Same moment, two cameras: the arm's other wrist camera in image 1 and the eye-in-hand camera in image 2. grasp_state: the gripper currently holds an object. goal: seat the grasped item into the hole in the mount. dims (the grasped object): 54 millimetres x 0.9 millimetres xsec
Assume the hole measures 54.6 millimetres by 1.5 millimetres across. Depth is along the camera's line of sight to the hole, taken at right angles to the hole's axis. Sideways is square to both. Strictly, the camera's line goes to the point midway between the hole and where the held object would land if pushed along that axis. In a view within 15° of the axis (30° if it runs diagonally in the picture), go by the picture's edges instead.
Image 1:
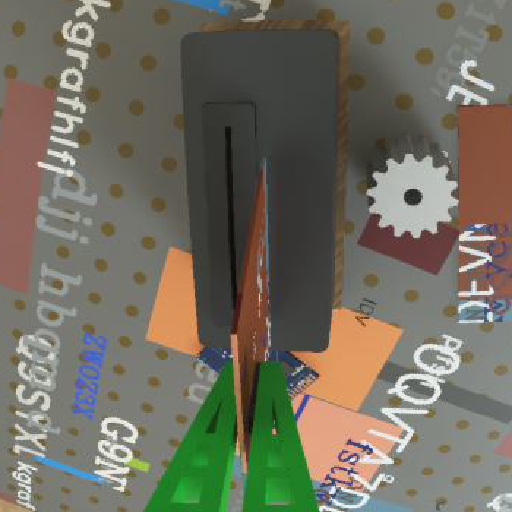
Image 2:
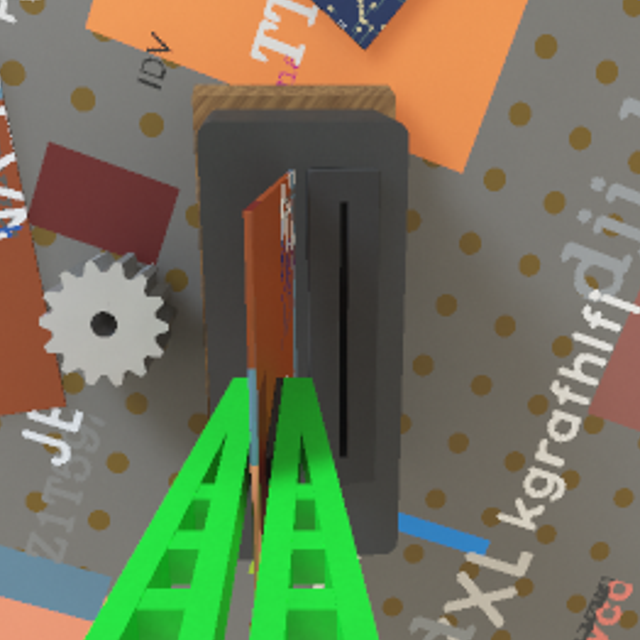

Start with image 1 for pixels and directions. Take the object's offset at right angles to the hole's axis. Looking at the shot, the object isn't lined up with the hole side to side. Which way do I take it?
Left
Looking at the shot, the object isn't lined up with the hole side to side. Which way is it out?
Right
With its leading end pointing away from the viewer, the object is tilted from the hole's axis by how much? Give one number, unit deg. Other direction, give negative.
-1.7
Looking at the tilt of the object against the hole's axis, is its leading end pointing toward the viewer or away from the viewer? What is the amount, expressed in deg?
toward, 1.7°
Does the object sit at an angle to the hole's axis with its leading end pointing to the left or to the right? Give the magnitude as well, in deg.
left, 6.6°
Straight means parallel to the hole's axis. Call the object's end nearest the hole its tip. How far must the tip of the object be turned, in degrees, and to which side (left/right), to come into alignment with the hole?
6.6 degrees, right
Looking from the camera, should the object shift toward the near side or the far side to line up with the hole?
Near side
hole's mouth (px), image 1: (231, 222)
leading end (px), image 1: (266, 249)
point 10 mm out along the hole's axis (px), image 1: (224, 234)
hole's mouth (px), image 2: (343, 336)
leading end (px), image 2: (293, 310)
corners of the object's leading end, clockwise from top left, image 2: (289, 178), (293, 178), (297, 432), (293, 432)
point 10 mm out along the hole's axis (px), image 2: (348, 352)
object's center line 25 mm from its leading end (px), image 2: (286, 338)
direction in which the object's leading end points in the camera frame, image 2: [0.00, -0.28, 0.96]
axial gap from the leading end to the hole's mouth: 3 mm
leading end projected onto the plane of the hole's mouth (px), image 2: (292, 306)
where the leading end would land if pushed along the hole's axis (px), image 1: (268, 245)
